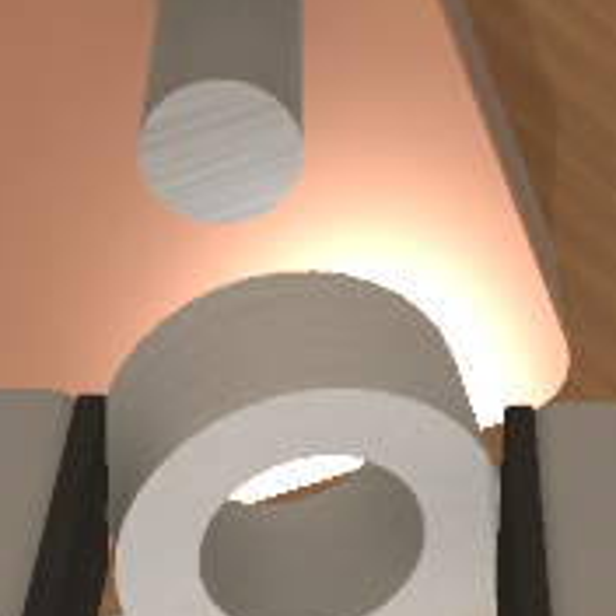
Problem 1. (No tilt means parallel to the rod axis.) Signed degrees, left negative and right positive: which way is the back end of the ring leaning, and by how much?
+9°
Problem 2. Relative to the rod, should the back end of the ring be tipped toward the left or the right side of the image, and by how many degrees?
Toward the left side, 9 degrees
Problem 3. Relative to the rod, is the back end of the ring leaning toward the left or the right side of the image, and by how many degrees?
Toward the right side, 9 degrees
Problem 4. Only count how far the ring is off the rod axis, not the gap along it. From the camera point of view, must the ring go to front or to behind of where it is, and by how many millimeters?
To behind, 0.8 mm
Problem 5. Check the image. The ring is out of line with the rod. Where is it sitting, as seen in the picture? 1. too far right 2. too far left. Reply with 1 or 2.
1
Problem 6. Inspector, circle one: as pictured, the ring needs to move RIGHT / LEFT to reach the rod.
Left
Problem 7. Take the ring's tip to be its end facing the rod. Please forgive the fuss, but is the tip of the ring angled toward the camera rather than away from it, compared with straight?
Yes
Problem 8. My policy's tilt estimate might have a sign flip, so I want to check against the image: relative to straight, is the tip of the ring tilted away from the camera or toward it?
The tip is tilted toward the camera.
